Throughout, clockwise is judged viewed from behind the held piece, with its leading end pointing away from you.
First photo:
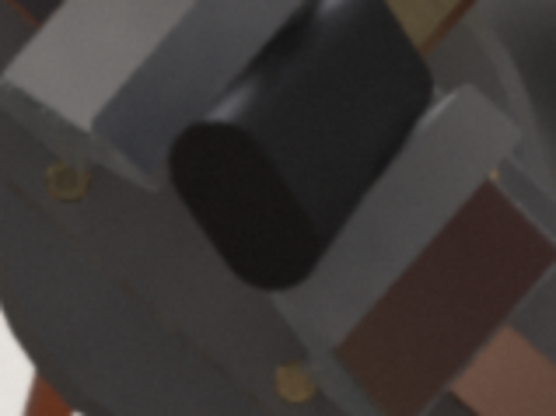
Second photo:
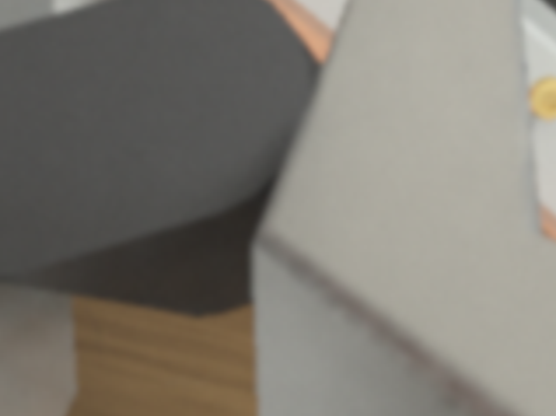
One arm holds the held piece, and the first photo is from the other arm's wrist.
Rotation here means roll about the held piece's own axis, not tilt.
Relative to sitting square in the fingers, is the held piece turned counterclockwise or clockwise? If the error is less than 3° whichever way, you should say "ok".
counterclockwise
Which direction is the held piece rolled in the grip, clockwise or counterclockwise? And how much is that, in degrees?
17° counterclockwise
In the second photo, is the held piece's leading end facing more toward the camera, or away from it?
away
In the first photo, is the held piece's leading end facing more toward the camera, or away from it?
toward
